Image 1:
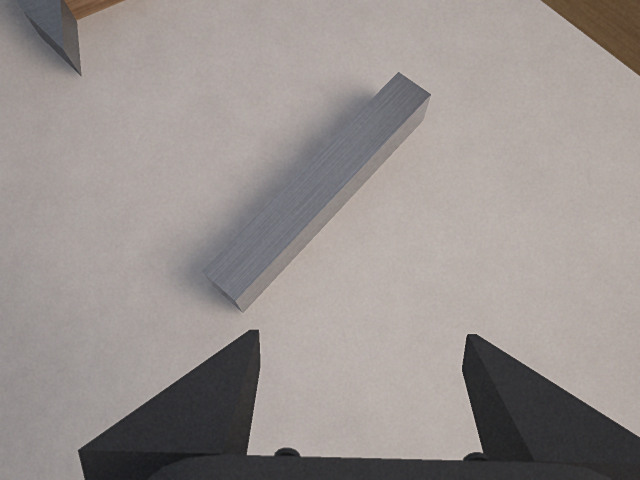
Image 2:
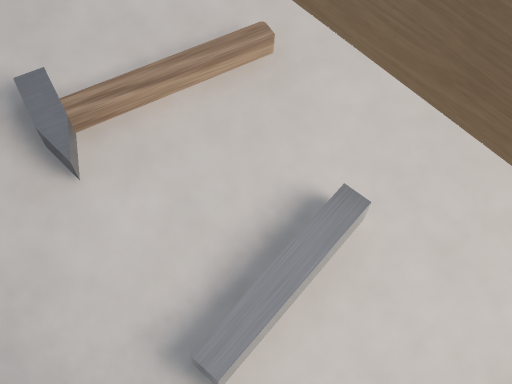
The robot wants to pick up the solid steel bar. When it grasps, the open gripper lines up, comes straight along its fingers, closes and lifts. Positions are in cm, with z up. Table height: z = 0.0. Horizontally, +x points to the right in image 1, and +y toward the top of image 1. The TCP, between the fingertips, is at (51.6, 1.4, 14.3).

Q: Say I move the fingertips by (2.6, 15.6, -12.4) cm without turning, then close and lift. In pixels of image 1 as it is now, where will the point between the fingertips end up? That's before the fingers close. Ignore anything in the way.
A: (385, 121)

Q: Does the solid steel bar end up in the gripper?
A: No
